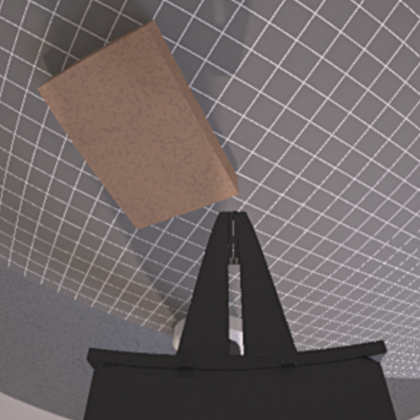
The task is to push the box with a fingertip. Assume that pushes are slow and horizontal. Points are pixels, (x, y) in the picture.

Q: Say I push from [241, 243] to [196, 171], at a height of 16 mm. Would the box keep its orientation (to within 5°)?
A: No.
